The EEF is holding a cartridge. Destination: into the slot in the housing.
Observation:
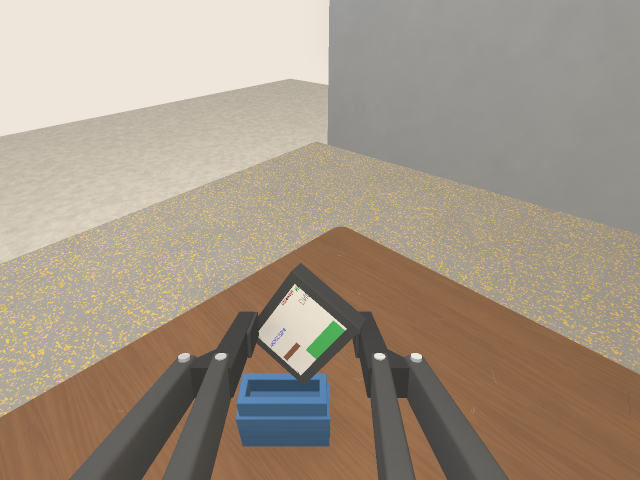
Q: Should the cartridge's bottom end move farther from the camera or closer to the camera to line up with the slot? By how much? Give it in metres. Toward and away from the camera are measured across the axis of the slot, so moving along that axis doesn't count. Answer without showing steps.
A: closer, 0.0042 m
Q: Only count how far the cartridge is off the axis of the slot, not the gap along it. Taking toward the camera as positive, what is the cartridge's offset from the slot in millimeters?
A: -4.2 mm
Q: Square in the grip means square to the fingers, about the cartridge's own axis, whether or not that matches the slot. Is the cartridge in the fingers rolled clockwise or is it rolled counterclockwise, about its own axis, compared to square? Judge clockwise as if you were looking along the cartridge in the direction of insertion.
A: clockwise
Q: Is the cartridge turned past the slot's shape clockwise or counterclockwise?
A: clockwise
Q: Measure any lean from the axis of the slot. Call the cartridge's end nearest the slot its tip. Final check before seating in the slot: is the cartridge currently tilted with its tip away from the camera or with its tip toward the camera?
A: It is tilted with its tip 8° away from the camera.
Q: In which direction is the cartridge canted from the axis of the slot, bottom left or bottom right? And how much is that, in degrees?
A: left, 30°
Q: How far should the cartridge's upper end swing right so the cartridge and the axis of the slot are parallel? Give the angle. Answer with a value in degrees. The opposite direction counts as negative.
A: -30
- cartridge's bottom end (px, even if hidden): (278,354)
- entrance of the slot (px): (283,387)
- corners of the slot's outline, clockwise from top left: (248,379), (319,379), (319,396), (245,396)
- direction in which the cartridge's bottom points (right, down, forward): [-0.52, 0.69, 0.51]
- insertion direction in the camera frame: [0.00, 0.82, 0.57]
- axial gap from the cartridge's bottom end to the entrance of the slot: 0.0269 m
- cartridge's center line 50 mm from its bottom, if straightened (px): (271,289)
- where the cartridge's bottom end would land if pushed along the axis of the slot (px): (281,381)
